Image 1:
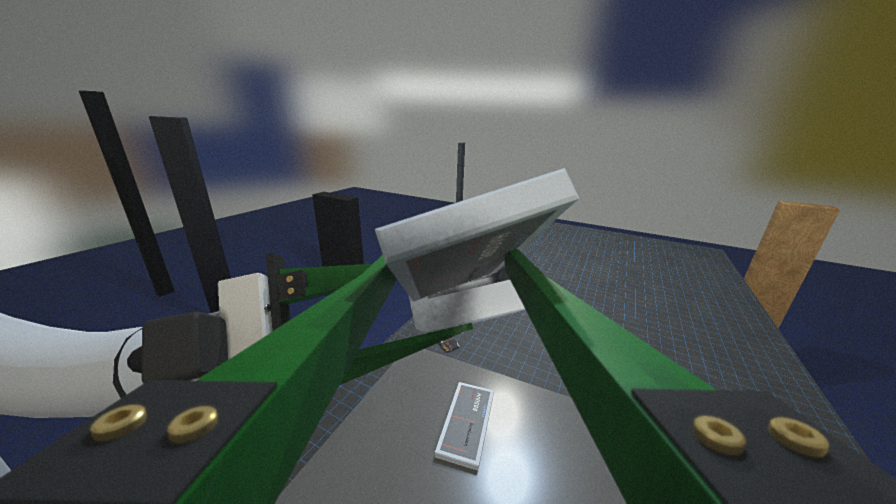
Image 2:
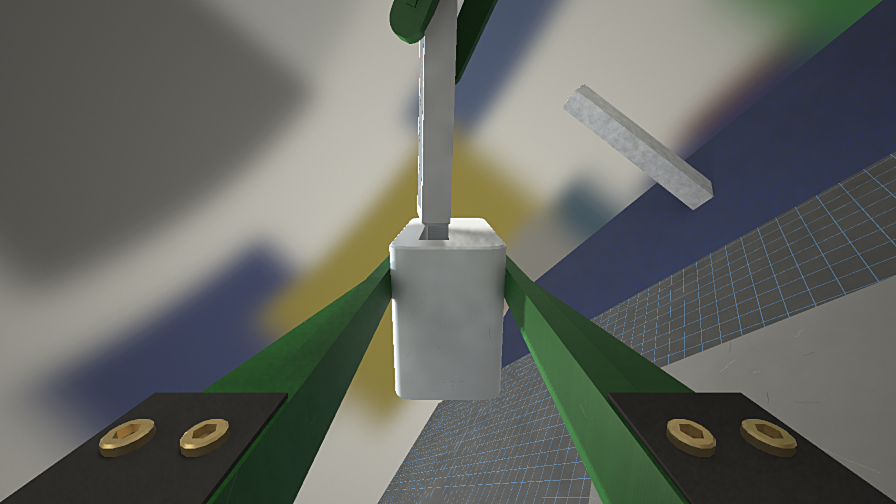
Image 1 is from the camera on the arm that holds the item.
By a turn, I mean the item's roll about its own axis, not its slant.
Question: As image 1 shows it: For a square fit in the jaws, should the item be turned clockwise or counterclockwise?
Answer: Clockwise
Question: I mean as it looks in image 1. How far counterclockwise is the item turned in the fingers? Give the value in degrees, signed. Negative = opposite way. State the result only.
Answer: 20.7
